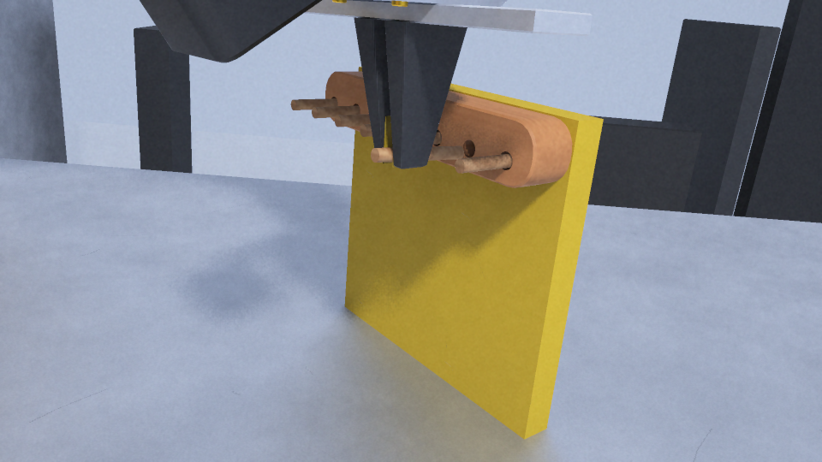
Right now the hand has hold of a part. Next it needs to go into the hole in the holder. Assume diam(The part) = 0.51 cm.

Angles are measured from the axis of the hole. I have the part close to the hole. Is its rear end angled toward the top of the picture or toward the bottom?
Top
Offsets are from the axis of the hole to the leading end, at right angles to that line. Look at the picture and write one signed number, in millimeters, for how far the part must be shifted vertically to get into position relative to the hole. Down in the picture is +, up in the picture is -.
-1.1 mm
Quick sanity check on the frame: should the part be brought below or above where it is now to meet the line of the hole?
Above
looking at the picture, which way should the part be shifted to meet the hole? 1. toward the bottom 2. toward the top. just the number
2
